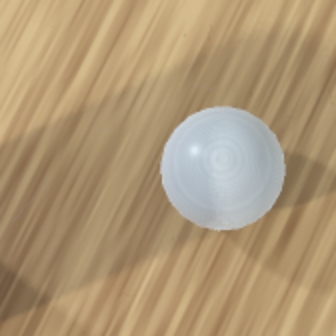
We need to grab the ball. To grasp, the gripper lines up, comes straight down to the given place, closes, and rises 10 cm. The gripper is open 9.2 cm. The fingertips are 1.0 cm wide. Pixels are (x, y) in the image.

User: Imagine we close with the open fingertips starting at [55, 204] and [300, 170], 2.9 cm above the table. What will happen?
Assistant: It's held firmly, and lifts cleanly.
